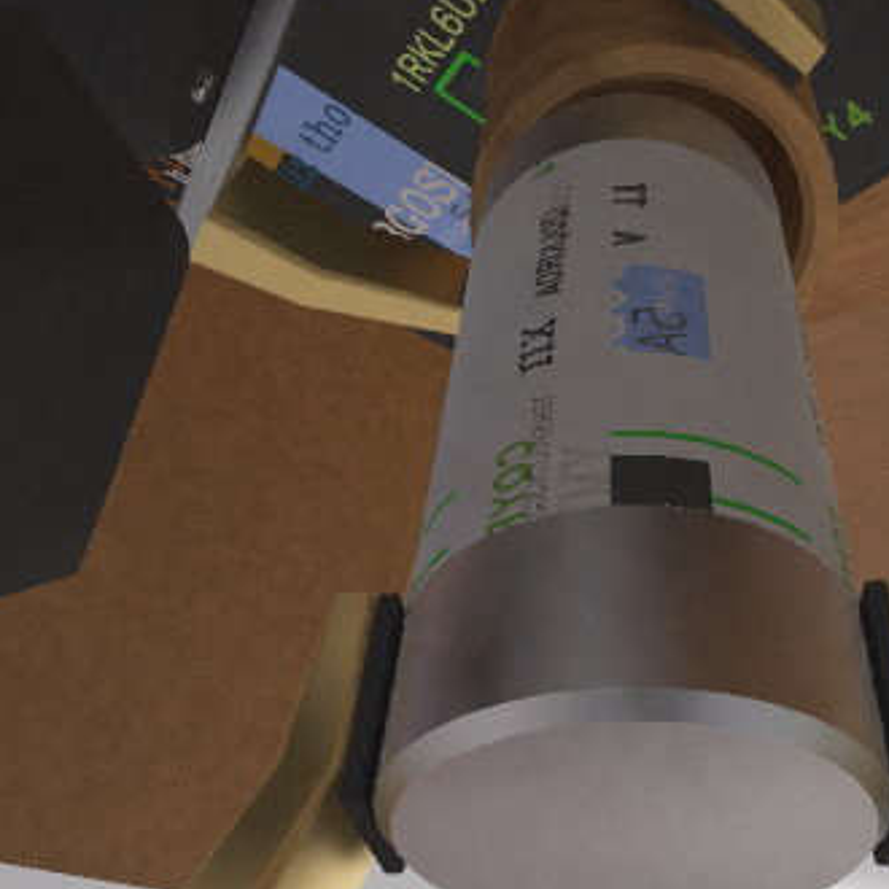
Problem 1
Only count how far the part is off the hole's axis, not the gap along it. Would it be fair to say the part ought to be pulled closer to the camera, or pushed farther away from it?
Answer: pushed

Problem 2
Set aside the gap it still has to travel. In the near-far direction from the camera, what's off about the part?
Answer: It's too near the camera.

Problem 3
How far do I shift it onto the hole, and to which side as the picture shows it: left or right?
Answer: 4.3 mm to the right

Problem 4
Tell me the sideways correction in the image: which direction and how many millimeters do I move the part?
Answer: Right, 4.3 mm
